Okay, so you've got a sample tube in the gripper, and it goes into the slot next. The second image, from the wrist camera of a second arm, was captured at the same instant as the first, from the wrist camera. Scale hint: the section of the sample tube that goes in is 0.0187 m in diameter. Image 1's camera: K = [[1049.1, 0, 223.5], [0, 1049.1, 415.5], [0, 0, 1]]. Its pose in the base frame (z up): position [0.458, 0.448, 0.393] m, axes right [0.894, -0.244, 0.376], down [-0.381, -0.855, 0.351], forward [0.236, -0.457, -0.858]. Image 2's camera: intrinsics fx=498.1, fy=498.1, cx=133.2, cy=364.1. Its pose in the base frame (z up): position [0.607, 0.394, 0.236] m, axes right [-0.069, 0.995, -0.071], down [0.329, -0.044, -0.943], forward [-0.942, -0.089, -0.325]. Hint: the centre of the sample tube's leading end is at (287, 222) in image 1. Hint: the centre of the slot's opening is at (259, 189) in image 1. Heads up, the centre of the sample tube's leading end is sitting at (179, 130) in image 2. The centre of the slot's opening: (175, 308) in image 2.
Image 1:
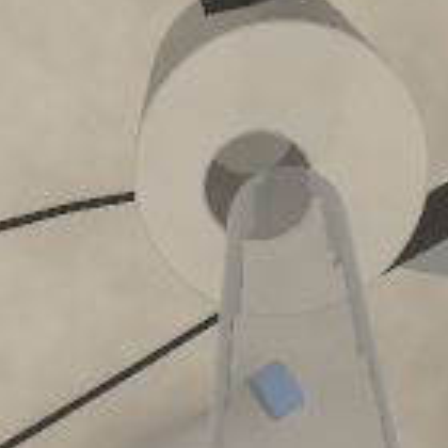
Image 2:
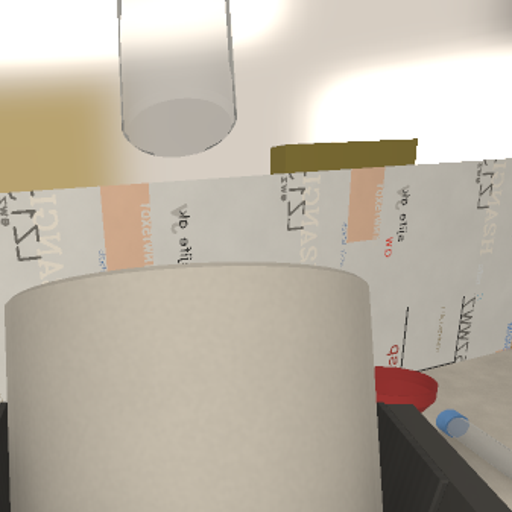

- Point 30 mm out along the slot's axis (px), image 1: (270, 241)
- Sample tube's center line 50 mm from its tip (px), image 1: (296, 361)
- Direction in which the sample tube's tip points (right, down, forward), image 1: [0.03, -0.48, 0.88]
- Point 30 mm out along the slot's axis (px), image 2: (167, 132)
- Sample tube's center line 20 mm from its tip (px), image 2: (173, 17)
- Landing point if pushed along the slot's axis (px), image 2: (186, 304)
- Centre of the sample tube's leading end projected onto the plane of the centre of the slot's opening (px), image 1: (275, 175)

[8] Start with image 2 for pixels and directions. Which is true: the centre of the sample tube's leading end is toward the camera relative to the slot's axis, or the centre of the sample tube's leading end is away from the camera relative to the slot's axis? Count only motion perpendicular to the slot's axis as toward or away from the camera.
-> Toward

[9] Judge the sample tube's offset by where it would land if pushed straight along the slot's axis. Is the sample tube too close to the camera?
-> Yes.

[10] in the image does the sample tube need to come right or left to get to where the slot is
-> left

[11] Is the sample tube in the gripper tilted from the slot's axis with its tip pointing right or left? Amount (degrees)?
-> 0°

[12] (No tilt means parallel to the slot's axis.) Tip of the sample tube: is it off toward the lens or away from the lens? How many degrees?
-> Toward the lens, 3°

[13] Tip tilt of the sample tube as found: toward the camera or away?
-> As found, the tip is tilted 3° toward the camera.

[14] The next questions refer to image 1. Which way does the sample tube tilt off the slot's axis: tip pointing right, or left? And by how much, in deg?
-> Right, 3°
